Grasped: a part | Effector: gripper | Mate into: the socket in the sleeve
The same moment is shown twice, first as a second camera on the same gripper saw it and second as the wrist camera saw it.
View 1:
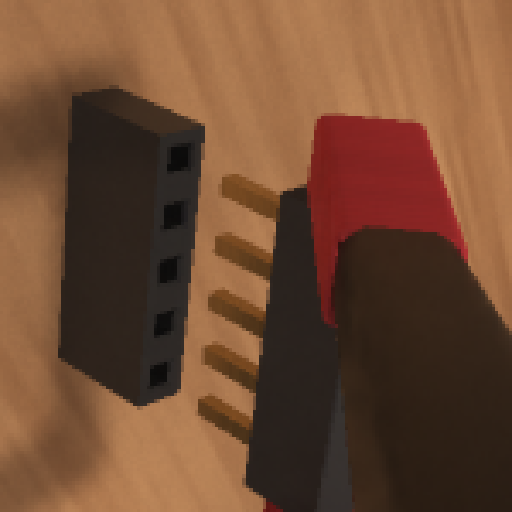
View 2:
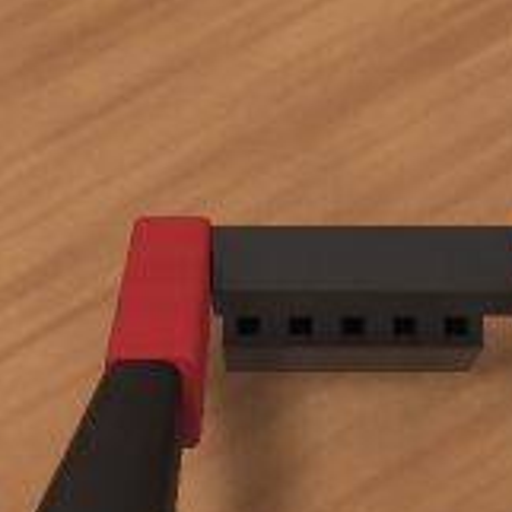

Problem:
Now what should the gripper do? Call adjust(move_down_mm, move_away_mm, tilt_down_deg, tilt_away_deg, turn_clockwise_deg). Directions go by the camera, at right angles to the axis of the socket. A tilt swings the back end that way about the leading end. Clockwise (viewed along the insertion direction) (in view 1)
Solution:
adjust(-0.3, -0.1, 0, 0, 0)
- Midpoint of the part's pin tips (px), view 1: [215, 298]
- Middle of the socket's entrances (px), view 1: [170, 272]
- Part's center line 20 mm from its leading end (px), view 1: [327, 359]
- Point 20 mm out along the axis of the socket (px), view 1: [276, 329]
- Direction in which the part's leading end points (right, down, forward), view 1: [-0.70, -0.41, 0.59]
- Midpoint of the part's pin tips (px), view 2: [358, 308]
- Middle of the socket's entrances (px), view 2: [352, 323]
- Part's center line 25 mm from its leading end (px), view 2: [370, 259]
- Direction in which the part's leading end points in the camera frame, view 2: [0.00, 0.28, 0.96]
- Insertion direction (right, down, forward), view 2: [0.00, 0.28, 0.96]
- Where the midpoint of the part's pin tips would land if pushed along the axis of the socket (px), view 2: [354, 323]
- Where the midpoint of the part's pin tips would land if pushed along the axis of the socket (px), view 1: [170, 274]
